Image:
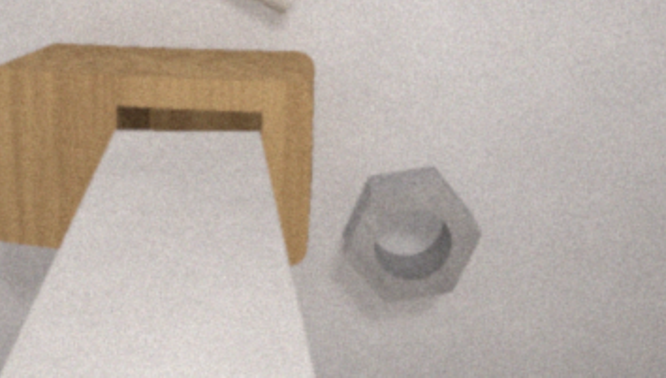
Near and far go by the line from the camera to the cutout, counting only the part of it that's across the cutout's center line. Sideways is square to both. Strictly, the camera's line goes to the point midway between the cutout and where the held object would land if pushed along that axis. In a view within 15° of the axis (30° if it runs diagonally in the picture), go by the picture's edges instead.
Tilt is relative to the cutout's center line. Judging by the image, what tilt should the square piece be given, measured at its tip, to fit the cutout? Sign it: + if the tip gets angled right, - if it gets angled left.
8°
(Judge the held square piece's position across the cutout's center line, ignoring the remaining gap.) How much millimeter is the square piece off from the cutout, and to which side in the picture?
2 mm to the right
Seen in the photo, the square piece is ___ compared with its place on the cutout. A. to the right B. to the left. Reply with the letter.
A
